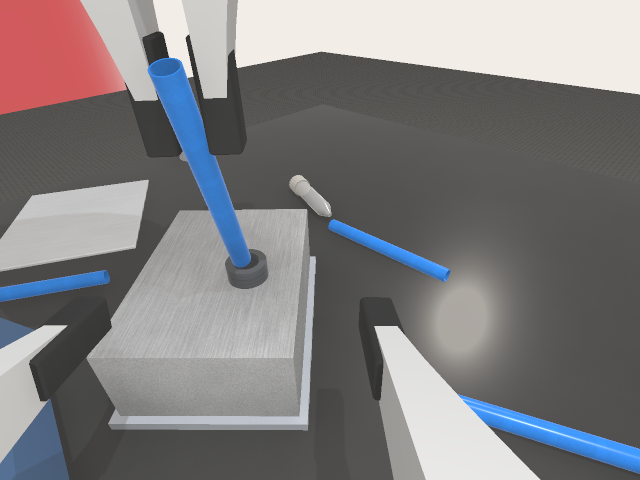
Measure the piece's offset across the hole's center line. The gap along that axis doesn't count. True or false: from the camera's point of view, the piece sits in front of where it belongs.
True
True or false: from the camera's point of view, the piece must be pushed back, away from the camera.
True
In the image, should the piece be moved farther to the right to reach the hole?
Yes
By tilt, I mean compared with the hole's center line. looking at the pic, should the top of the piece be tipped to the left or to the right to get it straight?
right
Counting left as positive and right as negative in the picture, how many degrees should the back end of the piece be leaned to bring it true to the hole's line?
-6°
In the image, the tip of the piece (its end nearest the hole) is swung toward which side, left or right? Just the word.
right
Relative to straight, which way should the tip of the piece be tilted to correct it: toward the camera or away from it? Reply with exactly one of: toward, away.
toward
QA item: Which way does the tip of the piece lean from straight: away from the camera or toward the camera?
The tip leans 20° away from the camera.
